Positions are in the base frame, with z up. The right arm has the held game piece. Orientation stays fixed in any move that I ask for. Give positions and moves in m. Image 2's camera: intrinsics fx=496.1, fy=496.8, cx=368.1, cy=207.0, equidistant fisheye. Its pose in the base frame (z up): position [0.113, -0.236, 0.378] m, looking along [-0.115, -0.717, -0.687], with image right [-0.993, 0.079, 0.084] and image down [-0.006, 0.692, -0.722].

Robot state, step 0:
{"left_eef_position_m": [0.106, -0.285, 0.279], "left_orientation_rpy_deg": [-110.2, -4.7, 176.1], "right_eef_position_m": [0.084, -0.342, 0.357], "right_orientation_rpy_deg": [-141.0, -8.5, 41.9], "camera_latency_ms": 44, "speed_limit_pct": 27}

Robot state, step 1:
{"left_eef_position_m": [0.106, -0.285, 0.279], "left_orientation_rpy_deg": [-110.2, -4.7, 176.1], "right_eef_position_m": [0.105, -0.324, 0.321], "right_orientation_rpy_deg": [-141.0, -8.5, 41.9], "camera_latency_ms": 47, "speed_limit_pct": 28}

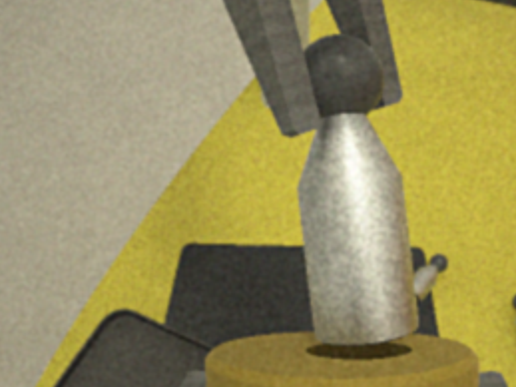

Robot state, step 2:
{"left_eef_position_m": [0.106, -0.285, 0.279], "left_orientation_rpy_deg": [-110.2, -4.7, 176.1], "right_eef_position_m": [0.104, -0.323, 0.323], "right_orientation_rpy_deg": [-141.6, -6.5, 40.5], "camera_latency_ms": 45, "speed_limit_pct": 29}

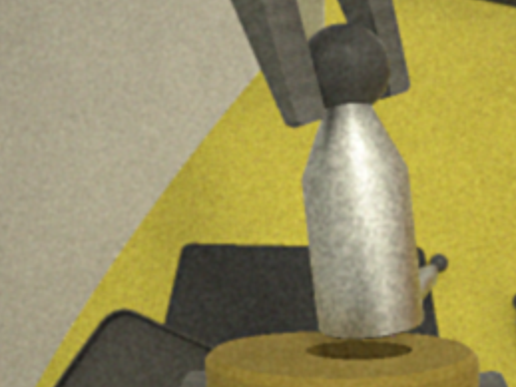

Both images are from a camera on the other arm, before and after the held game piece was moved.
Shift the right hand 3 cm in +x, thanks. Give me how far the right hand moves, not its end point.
[0.030, 0.000, 0.000]

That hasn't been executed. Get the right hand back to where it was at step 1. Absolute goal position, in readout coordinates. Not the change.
[0.105, -0.324, 0.321]
